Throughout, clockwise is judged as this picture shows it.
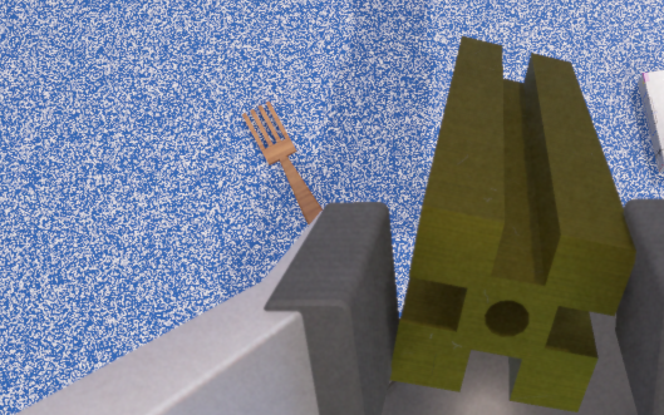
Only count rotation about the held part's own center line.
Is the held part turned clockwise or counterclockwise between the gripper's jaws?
Clockwise

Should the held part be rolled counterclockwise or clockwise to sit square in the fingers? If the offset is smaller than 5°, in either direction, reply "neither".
Counterclockwise
